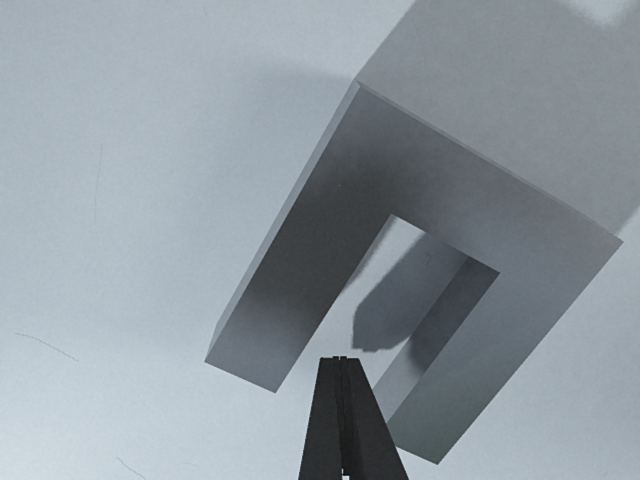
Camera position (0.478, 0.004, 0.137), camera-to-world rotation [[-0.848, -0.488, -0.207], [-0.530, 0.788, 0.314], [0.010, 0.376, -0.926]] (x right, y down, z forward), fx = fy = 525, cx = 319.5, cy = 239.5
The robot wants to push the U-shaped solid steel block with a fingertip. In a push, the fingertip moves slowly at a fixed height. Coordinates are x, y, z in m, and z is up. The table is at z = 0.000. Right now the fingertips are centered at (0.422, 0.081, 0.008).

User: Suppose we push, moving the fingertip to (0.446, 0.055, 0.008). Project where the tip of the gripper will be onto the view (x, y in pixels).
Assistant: (316, 268)

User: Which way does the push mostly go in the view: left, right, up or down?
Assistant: up

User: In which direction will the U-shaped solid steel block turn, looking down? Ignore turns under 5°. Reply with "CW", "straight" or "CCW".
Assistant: CW
